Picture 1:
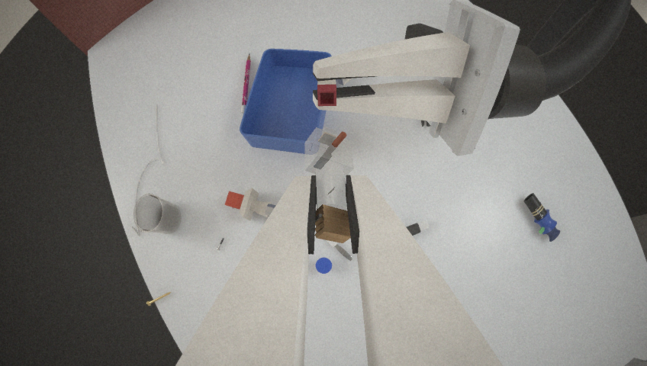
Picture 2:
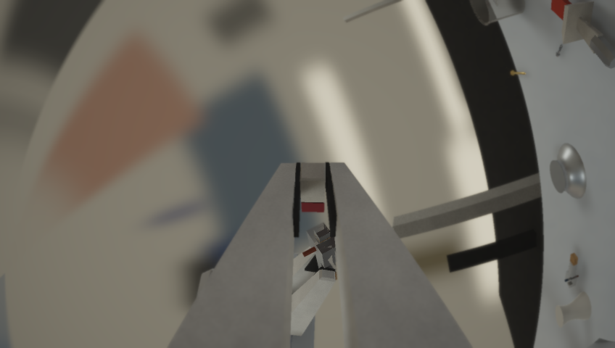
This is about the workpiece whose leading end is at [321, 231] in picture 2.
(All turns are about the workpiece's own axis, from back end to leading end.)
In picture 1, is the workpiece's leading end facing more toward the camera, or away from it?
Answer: away
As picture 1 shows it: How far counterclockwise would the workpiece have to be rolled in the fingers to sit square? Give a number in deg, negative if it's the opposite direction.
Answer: 31
